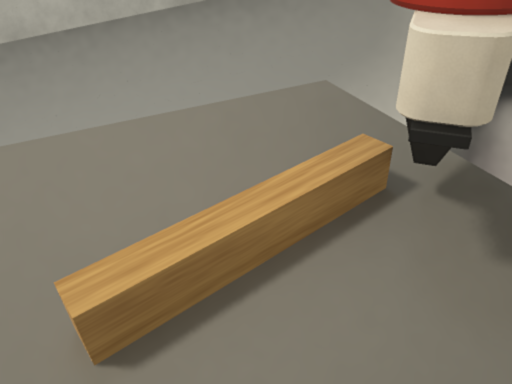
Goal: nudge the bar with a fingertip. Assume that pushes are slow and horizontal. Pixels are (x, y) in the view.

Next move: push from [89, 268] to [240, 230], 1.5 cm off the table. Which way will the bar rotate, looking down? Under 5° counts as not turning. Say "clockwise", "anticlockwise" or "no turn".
anticlockwise
